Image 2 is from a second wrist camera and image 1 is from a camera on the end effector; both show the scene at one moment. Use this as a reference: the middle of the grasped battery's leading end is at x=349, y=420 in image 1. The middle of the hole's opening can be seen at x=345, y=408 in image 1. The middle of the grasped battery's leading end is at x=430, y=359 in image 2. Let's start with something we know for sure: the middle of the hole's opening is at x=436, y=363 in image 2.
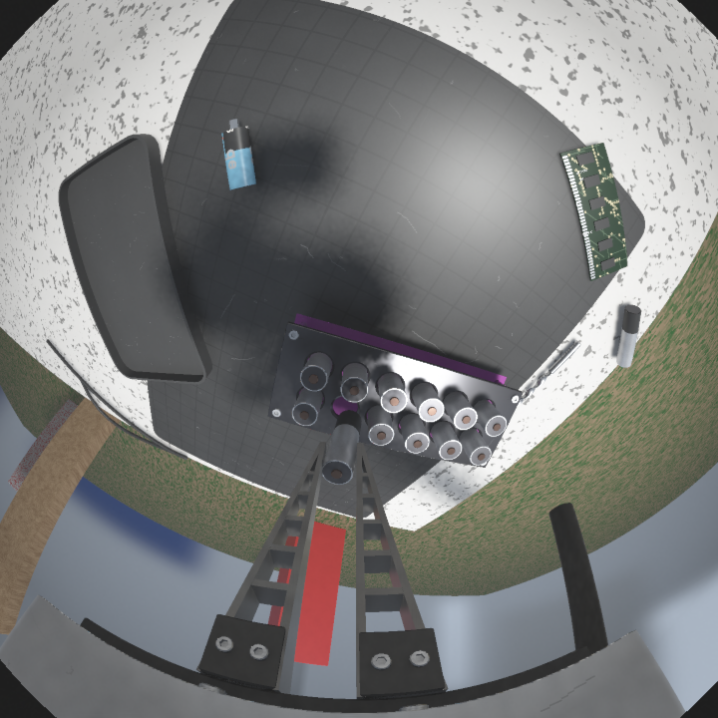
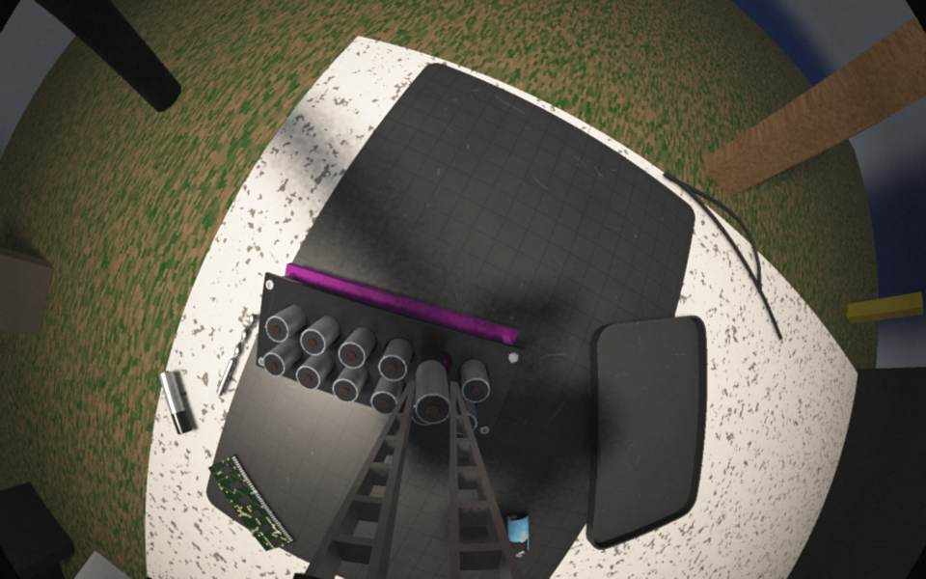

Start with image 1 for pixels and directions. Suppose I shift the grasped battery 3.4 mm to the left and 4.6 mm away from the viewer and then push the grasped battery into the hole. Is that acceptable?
No. That move goes the wrong way. Swing the grasped battery's back end 5° to the right, pivoting on its leading end. Move the grasped battery 3.4 mm to the left and 4.6 mm toward the viewer. Then slide it straight in.
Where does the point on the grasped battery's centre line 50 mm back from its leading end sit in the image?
x=336, y=473
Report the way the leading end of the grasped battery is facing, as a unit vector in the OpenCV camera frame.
[0.06, -0.29, 0.96]
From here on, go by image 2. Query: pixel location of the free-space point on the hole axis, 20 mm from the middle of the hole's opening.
x=434, y=379
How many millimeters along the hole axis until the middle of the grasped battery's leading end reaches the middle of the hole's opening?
6.2 mm
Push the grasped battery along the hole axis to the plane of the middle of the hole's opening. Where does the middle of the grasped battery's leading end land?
x=431, y=354
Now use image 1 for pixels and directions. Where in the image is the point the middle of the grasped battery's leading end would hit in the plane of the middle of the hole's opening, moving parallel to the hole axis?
x=350, y=415
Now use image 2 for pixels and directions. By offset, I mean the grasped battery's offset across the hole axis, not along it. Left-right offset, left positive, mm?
3.6 mm
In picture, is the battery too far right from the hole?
No
